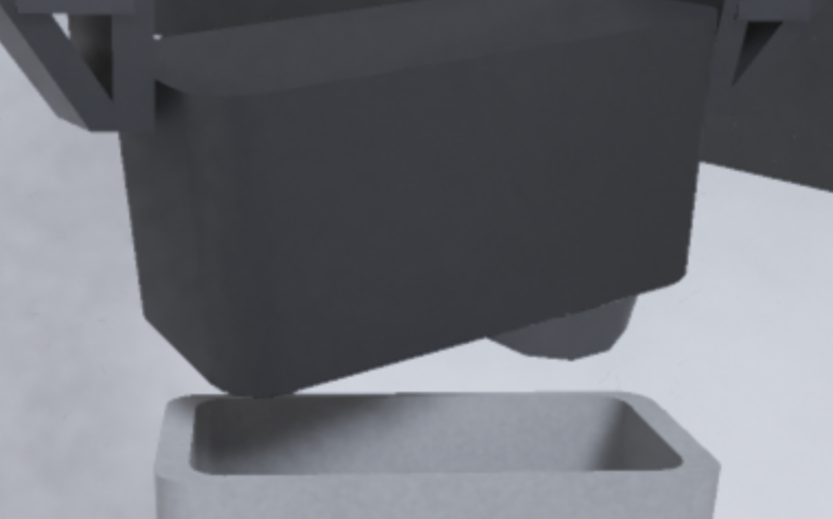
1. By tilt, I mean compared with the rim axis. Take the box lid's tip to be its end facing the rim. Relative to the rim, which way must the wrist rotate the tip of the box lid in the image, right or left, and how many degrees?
Left, 3 degrees
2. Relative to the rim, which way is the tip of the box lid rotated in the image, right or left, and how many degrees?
Right, 3 degrees
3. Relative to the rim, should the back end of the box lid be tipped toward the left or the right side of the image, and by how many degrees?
Toward the right side, 3 degrees
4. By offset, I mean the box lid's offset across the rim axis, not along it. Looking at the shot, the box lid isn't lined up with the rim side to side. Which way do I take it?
Right
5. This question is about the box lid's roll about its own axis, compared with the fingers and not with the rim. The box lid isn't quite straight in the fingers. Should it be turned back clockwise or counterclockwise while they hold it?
It should be turned back clockwise, 5 degrees.
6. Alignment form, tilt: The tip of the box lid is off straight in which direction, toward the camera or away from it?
The tip is off straight by 9° away from the camera.
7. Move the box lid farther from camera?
No
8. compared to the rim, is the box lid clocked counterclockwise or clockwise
counterclockwise
